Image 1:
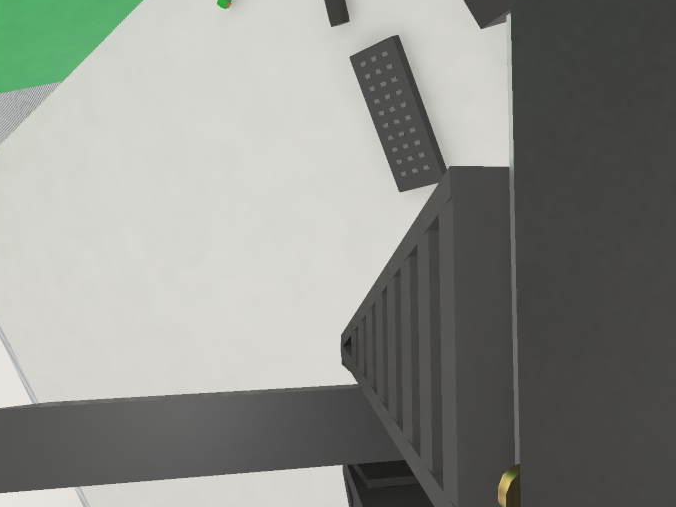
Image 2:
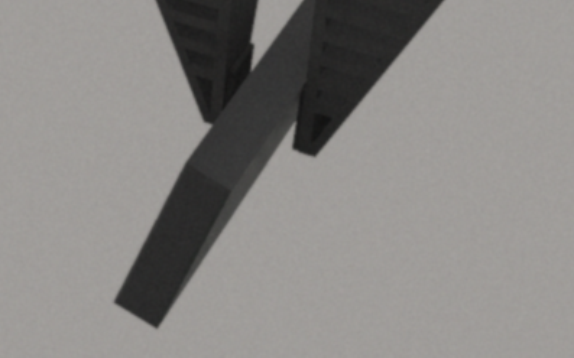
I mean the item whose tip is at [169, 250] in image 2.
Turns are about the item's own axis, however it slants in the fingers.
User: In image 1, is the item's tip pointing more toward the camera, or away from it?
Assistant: away

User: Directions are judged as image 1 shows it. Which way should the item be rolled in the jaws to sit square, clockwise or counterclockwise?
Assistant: clockwise

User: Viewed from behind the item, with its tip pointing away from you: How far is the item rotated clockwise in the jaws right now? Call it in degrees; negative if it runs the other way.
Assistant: -16

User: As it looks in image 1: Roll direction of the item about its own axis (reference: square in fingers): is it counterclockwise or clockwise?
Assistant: counterclockwise

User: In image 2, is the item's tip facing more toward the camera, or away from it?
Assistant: toward
